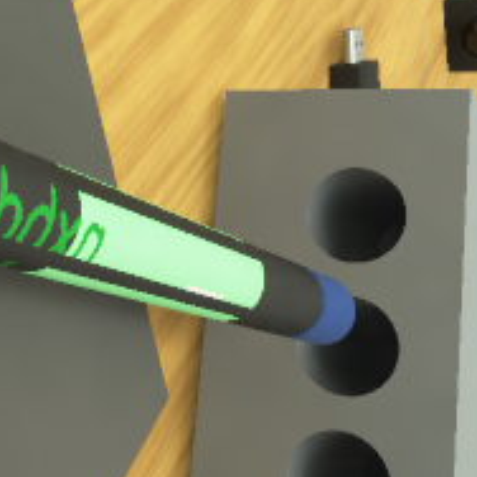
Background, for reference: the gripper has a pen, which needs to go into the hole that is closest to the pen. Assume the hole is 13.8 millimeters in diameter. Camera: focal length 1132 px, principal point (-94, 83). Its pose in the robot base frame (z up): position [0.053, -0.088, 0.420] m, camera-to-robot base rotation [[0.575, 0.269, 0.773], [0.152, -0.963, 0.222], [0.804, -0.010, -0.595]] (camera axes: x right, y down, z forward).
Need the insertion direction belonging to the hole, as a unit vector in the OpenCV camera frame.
[0.57, 0.27, 0.77]

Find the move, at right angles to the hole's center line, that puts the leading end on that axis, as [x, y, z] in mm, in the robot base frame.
[0.0, -3.6, 0.6]

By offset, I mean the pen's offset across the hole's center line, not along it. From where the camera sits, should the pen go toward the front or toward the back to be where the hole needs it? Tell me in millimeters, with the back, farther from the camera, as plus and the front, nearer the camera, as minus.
-1.5 mm

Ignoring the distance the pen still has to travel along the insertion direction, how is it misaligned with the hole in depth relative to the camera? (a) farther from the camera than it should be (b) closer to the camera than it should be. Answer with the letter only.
a

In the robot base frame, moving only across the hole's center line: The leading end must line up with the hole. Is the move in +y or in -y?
-y

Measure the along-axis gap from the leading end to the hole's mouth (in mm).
10.4

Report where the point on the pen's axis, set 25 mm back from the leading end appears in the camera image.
(258, 289)

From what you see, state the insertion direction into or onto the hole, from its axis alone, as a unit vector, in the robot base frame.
[1.00, 0.00, 0.00]

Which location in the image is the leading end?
(322, 310)

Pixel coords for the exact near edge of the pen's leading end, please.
(348, 319)

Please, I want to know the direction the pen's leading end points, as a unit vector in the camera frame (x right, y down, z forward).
[0.58, 0.25, 0.78]

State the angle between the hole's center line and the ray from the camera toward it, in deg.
15

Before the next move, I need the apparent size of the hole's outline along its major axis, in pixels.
105

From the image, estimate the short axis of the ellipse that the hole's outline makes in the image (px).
98

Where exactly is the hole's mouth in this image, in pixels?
(346, 345)

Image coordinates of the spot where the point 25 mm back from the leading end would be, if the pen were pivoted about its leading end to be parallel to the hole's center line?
(259, 286)

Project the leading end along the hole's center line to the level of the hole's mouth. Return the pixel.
(343, 319)

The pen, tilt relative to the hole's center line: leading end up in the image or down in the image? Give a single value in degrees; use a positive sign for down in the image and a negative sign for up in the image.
-1

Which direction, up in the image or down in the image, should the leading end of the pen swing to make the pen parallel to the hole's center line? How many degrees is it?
1 deg down

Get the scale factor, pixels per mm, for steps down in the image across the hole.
7.2
